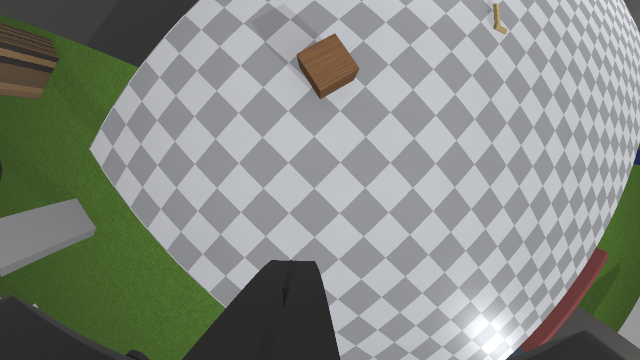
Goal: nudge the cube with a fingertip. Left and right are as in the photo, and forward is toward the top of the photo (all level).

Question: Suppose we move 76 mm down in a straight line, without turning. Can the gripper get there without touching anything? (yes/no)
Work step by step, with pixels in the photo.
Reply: Path of the gripper's tip: (293, 275) to (304, 222)
Height above the table: 115 mm to 39 mm
Nothing is in the way.
Answer: yes
